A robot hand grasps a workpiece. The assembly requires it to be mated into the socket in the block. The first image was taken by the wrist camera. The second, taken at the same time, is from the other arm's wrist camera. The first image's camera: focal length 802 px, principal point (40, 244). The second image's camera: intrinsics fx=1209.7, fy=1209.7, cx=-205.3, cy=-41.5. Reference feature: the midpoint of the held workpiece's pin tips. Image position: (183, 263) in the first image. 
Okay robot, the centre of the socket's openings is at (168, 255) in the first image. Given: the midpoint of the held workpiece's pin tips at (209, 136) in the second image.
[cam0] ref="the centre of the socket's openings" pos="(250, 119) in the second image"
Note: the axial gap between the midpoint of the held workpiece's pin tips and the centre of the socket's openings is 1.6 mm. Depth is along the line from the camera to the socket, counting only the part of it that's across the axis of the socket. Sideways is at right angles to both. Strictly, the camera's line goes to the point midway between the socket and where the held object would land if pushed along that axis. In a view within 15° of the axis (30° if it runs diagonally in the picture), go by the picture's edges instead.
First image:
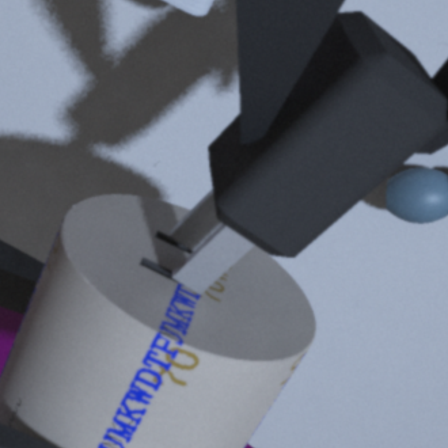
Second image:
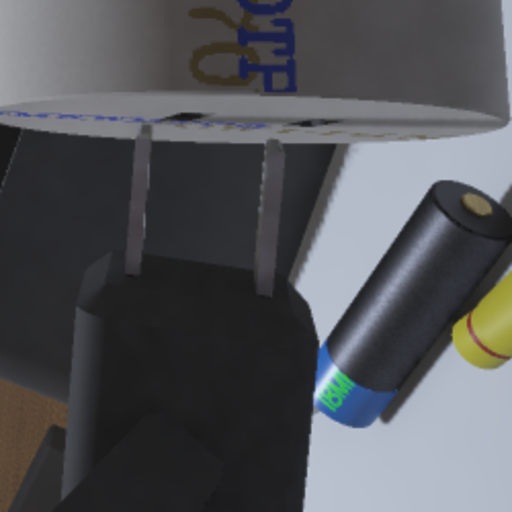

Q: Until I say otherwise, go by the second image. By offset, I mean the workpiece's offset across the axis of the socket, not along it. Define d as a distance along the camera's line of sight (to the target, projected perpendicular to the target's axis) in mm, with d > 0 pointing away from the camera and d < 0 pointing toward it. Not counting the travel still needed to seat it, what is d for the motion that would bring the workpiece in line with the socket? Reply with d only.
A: -2
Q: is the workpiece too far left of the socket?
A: yes
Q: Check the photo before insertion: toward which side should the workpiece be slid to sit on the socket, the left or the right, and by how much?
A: The right, 4 mm
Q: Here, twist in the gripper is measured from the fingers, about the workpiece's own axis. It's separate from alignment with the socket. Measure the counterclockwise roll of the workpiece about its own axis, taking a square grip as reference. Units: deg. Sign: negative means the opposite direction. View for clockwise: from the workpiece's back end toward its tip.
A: -4
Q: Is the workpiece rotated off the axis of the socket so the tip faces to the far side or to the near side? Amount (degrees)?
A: Near side, 16°
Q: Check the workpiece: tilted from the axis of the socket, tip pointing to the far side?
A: No
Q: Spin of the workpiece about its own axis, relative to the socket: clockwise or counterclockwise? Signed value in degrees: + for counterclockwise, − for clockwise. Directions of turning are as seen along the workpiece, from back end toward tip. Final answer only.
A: +17
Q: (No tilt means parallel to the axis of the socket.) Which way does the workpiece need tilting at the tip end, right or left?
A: Left
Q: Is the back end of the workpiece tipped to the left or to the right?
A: left
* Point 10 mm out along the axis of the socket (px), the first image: (189, 212)
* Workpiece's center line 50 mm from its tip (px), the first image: (400, 55)
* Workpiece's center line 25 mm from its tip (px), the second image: (188, 372)
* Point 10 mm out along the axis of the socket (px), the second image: (253, 221)
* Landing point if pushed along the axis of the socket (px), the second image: (208, 120)
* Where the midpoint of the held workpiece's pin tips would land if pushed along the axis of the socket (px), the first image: (179, 270)
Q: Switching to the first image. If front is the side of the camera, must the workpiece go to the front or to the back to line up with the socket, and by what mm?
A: To the back, 3 mm.
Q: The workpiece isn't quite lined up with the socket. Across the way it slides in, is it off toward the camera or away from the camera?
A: toward
